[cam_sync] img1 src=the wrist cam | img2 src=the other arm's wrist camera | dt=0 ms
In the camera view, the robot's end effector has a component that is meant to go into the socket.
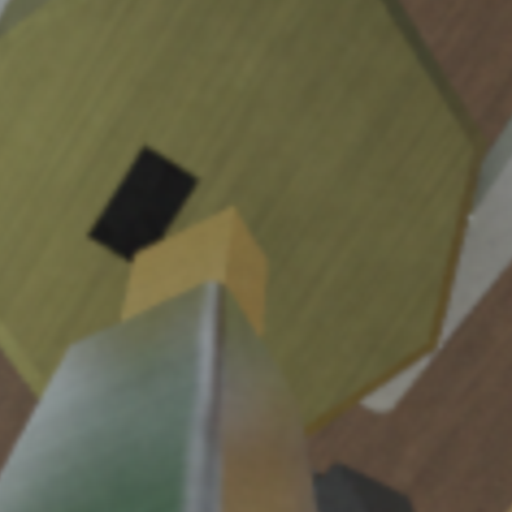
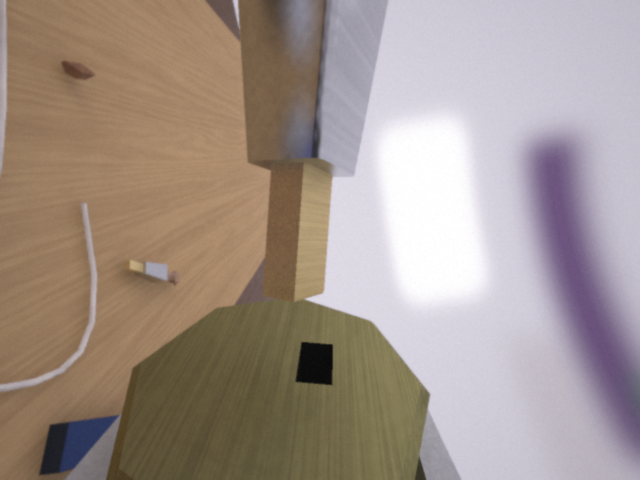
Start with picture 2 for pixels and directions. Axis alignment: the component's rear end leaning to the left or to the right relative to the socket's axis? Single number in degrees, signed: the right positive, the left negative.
1
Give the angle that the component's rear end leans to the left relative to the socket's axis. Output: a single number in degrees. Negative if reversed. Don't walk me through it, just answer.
-1
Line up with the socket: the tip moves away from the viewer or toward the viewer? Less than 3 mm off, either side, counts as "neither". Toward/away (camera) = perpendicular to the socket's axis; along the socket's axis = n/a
neither
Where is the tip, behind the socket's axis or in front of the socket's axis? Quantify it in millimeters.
0 mm
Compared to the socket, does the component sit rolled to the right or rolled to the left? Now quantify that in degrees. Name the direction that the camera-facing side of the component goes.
left, 27°
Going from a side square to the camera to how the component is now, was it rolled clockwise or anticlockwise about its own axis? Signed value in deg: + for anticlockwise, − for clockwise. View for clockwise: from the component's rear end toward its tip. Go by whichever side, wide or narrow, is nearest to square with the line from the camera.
-32
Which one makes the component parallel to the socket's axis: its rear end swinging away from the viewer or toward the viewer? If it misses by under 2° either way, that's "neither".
toward
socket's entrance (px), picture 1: (143, 208)
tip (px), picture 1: (201, 256)
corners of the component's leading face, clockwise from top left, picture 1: (138, 253), (232, 206), (264, 259), (171, 303)
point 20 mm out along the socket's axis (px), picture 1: (170, 246)
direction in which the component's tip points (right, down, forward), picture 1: [0.13, -0.59, 0.80]
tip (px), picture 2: (294, 294)
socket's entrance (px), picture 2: (315, 361)
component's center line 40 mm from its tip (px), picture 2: (314, 22)
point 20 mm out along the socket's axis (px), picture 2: (323, 250)
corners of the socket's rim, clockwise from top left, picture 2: (301, 341), (333, 344), (332, 385), (295, 382)
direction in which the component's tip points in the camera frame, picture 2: [-0.07, 1.00, 0.03]
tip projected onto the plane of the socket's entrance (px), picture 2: (292, 360)
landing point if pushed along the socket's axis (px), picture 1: (182, 231)
